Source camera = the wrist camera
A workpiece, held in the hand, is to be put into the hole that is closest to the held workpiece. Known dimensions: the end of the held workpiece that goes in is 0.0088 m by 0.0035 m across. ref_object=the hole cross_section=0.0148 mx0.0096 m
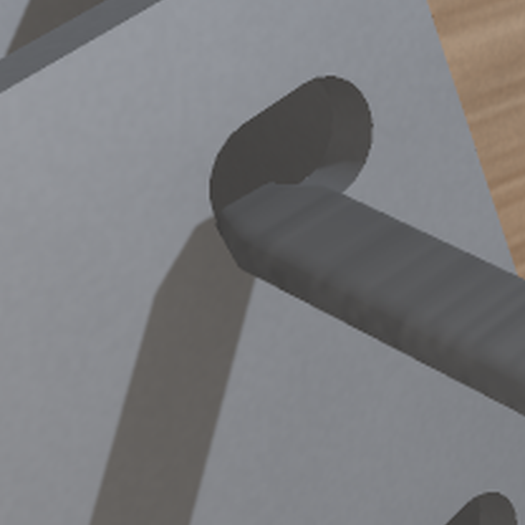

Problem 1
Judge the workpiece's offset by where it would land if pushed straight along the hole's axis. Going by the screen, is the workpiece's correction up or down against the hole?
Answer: The correction is up on the screen.
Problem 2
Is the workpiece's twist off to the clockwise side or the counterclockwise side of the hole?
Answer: clockwise
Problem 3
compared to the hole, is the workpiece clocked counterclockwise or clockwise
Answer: clockwise
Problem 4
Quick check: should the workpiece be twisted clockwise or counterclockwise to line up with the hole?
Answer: counterclockwise
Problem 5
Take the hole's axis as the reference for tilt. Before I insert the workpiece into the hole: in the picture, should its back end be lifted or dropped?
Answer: Lifted
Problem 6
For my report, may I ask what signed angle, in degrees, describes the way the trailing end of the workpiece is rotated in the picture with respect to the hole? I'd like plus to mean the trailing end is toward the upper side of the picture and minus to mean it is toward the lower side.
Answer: -8°
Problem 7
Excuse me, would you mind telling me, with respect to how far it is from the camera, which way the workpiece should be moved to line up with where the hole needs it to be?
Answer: Farther from the camera
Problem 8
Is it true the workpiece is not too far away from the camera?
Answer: Yes
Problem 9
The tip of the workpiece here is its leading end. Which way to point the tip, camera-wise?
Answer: Away from the camera.
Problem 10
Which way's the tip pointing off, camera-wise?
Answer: Toward the camera.
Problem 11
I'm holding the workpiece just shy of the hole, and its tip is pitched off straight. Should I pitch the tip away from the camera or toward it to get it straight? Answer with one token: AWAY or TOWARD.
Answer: AWAY
